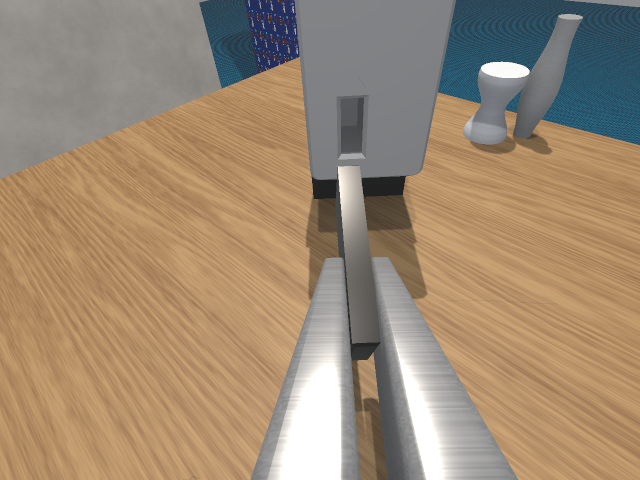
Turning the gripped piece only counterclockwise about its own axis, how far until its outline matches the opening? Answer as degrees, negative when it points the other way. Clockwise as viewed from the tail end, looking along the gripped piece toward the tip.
2

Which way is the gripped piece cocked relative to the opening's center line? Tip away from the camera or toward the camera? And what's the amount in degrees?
16 degrees toward

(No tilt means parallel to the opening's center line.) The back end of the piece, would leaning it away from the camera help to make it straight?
No

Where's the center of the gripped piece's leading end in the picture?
(346, 186)

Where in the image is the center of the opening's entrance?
(352, 129)

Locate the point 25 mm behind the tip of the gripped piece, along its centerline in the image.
(351, 243)

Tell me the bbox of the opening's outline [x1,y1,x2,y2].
[340, 99, 364, 156]

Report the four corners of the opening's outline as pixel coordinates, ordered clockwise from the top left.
(340, 100), (364, 99), (362, 155), (341, 156)

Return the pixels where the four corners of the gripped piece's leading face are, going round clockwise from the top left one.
(339, 166), (357, 165), (351, 203), (337, 204)

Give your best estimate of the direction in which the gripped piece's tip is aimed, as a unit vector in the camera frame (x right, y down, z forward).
[-0.04, -0.89, 0.46]

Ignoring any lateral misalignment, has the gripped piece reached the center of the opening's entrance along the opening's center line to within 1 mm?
no

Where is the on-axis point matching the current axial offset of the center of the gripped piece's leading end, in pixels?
(360, 184)

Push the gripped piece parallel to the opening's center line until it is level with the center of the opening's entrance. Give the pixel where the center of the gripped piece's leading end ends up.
(340, 131)
